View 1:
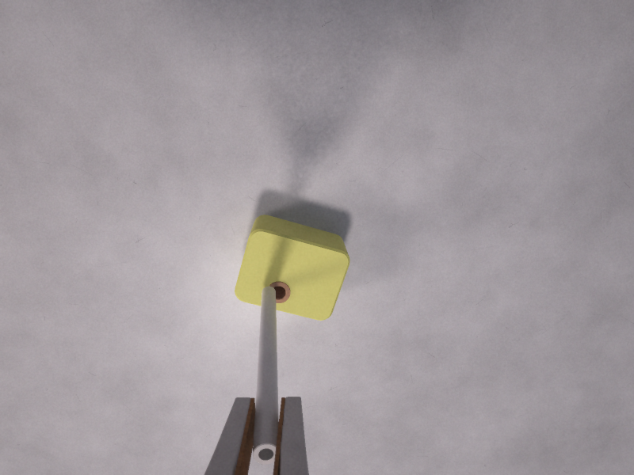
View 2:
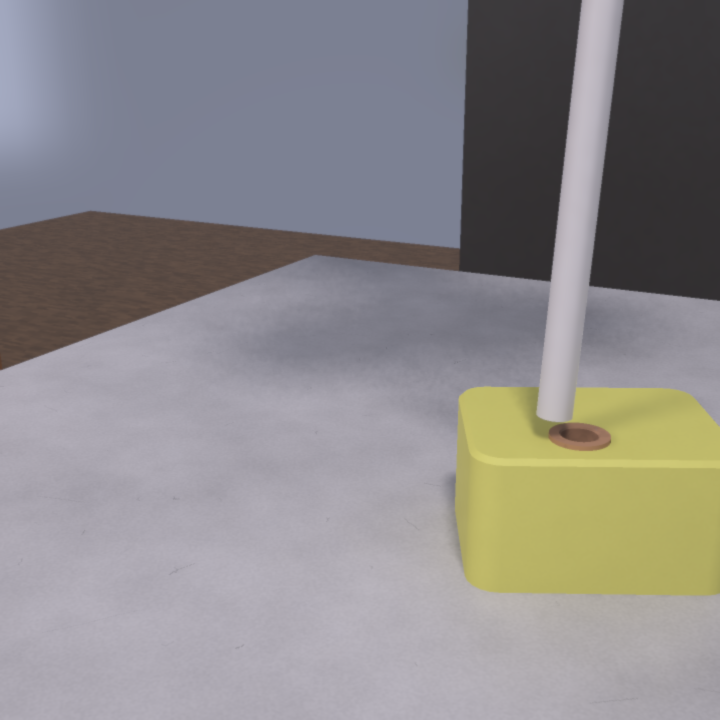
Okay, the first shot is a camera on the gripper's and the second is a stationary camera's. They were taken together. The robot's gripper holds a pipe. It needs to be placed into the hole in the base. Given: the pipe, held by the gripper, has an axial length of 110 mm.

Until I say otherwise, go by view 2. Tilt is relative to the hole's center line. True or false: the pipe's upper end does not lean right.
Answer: false
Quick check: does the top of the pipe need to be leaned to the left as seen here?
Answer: Yes.
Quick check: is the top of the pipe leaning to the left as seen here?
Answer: No.
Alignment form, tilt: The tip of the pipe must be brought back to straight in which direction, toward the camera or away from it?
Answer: The tip must be brought back 2° away from the camera.
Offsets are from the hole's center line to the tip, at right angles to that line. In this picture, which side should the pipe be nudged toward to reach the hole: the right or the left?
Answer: It should be nudged toward the right.
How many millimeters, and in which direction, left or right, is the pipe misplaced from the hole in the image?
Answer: 6 mm, left
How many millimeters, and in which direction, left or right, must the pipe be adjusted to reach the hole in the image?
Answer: 6 mm, right
